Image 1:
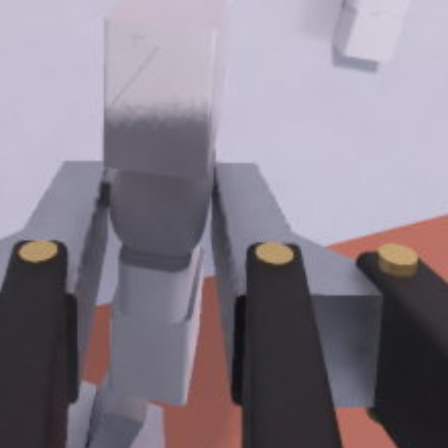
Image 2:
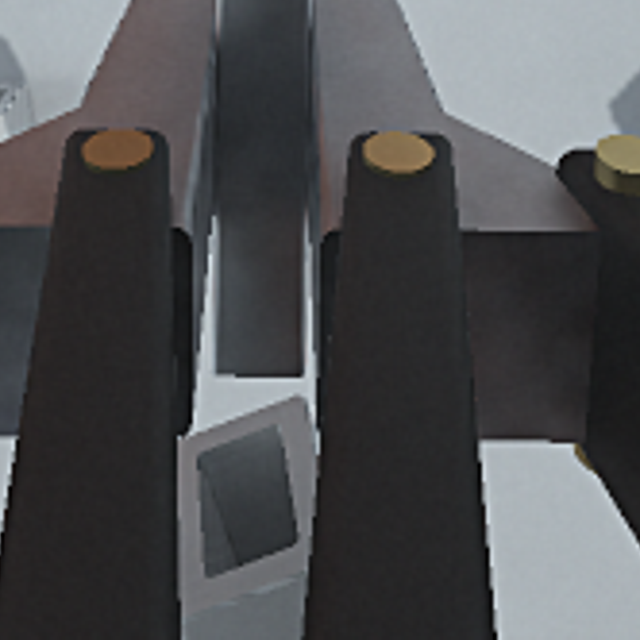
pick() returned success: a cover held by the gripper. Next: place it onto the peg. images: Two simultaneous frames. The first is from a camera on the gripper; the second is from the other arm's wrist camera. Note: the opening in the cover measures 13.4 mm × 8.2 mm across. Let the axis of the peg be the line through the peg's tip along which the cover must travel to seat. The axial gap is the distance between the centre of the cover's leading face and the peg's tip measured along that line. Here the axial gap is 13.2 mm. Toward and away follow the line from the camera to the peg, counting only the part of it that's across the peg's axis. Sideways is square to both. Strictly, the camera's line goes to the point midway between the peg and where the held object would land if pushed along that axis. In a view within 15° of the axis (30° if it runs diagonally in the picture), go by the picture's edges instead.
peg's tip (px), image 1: x=131, y=384
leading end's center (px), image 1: x=156, y=357
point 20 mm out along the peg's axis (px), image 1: x=165, y=322
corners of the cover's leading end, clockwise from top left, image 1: x=132, y=314, x=199, y=325, x=185, y=408, x=107, y=393
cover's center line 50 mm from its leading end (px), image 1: x=169, y=115
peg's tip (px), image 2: x=259, y=332
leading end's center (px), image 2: x=244, y=496
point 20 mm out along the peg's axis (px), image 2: x=256, y=552
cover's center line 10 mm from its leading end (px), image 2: x=278, y=587
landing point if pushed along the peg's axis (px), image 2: x=247, y=347
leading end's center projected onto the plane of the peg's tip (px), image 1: x=134, y=397
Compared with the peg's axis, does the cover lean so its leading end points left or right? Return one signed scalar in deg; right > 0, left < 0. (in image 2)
-18
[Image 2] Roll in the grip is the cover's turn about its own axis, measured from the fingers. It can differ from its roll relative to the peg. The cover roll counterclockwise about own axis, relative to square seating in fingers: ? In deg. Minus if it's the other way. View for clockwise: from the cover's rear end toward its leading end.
-10
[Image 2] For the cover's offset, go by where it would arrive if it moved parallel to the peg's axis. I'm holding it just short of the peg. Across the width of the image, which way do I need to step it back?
To the right.
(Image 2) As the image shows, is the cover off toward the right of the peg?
No
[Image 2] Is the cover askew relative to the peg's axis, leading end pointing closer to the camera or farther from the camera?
closer
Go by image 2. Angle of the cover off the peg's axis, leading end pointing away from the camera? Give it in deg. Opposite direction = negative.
-9
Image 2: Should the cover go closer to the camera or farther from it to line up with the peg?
Farther
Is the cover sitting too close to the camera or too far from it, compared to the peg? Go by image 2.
Too close
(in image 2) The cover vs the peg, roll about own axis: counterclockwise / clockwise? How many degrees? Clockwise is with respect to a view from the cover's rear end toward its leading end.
clockwise, 6°
